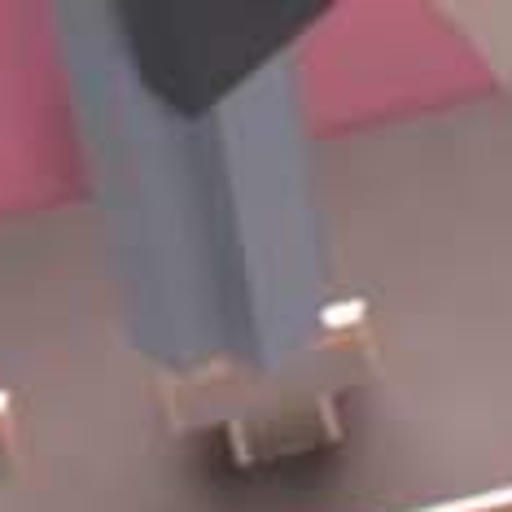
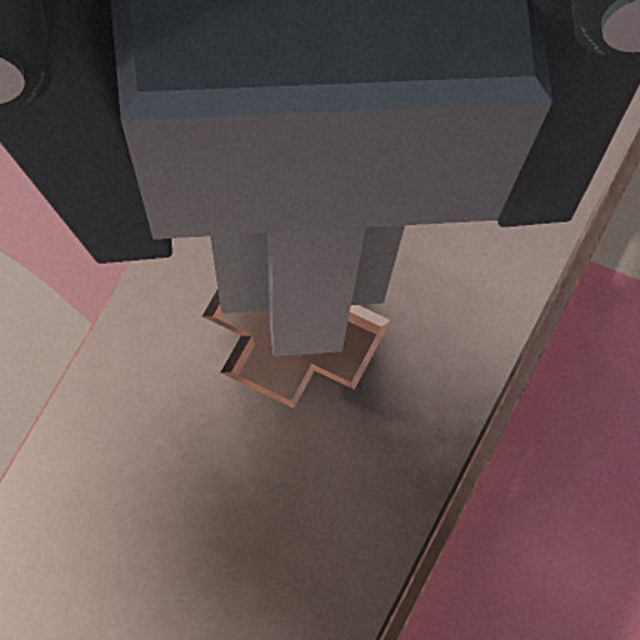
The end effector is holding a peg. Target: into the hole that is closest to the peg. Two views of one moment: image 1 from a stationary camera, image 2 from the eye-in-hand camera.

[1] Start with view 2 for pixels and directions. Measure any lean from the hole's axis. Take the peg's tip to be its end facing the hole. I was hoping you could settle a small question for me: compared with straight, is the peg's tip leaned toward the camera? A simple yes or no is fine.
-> No

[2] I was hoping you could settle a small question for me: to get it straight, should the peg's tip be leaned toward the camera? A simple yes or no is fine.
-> Yes

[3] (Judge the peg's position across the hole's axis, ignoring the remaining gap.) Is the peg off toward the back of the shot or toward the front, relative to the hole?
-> Toward the back

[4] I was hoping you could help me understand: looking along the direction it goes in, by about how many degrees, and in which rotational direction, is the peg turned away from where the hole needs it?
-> 33° counterclockwise

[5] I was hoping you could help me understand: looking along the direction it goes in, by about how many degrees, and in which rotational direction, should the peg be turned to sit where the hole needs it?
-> 33° clockwise

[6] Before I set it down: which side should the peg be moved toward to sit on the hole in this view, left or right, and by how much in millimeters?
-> Left, 1 millimeter

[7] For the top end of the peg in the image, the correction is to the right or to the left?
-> left

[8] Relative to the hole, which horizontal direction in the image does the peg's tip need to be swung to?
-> Right
